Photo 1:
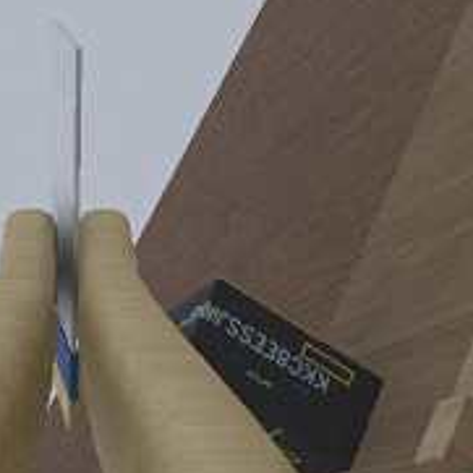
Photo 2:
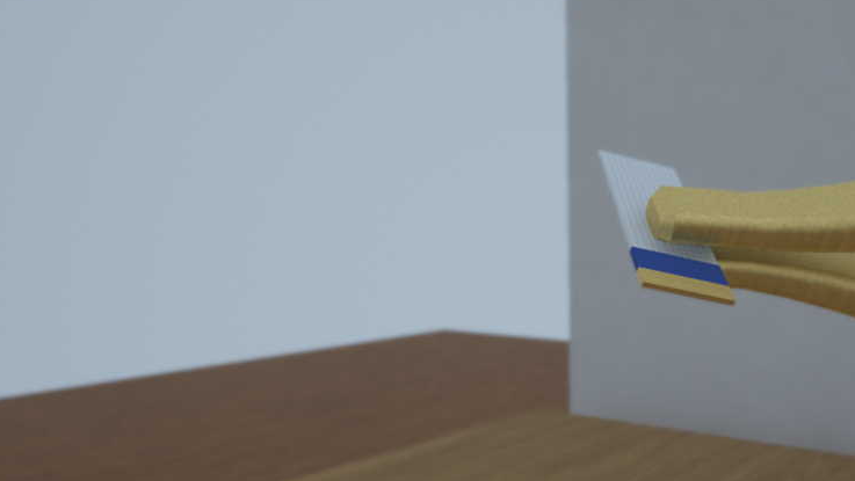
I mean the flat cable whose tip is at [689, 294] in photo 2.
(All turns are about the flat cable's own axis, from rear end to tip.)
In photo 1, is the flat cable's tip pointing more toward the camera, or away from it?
Away

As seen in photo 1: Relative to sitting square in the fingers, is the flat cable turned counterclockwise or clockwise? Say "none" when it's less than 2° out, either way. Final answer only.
Counterclockwise

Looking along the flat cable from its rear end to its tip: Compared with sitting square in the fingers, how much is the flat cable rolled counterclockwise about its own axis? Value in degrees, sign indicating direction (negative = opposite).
9

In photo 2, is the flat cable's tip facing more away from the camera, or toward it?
Toward

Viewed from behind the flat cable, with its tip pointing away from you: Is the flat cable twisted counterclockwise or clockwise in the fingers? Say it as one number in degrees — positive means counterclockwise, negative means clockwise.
9
